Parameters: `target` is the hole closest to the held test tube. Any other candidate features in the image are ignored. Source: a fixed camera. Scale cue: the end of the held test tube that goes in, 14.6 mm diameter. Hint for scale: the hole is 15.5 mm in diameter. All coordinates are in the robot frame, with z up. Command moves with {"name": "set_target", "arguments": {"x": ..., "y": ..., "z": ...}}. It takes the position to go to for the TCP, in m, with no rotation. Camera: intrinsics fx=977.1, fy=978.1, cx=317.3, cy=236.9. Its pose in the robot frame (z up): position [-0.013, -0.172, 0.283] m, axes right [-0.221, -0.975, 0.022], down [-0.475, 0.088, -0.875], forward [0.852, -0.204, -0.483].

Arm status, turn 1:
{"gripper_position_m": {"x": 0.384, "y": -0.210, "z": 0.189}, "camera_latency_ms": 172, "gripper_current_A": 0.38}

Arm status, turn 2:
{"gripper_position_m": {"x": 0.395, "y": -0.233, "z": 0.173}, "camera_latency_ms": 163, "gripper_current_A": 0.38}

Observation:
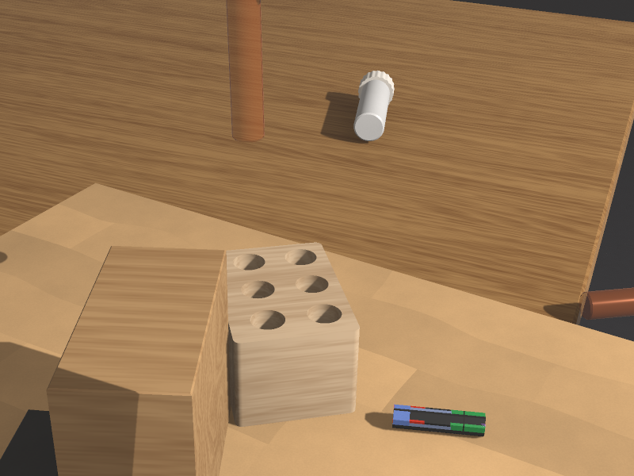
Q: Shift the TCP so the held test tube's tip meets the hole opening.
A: {"name": "set_target", "arguments": {"x": 0.394, "y": -0.232, "z": 0.109}}

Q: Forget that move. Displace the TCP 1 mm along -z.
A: {"name": "set_target", "arguments": {"x": 0.395, "y": -0.233, "z": 0.172}}

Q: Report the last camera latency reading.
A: 163 ms

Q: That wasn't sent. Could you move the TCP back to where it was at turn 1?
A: {"name": "set_target", "arguments": {"x": 0.384, "y": -0.210, "z": 0.189}}
